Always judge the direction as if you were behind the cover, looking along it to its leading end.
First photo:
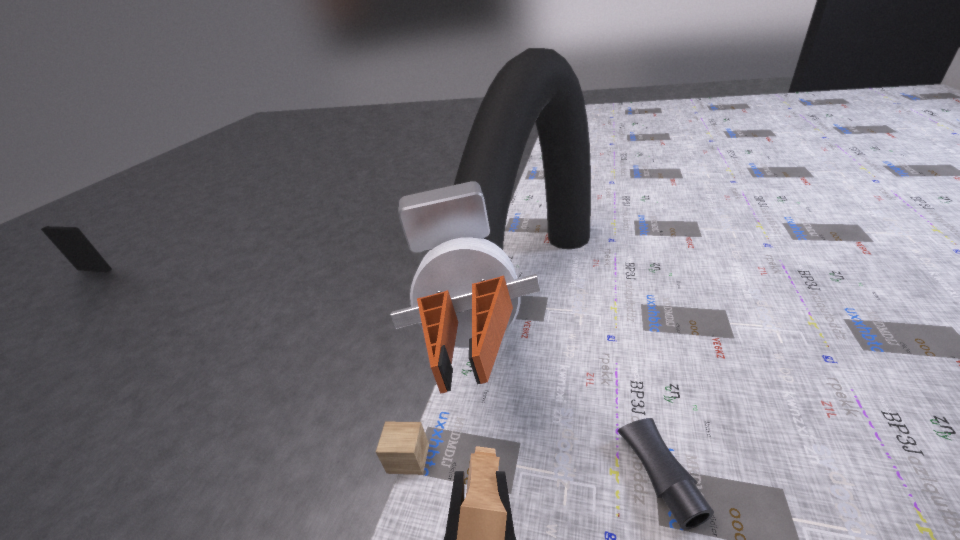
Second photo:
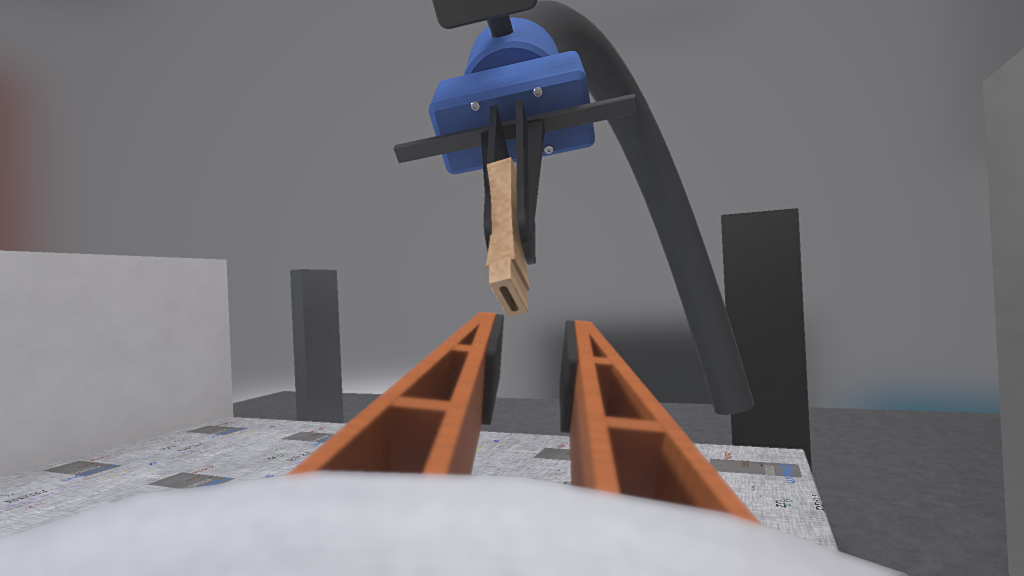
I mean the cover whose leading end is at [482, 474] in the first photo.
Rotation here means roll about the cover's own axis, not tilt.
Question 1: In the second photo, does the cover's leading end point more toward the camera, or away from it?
toward

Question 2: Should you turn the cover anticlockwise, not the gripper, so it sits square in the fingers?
yes
